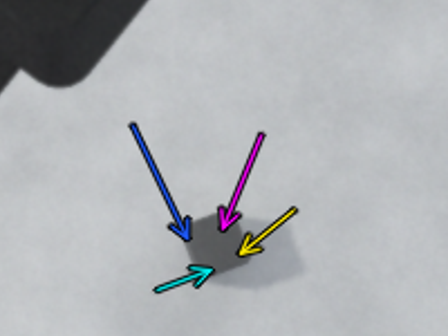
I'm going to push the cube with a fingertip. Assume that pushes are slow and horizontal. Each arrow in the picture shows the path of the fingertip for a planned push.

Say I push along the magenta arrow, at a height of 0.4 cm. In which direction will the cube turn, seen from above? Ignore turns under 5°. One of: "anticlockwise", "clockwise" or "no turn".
no turn
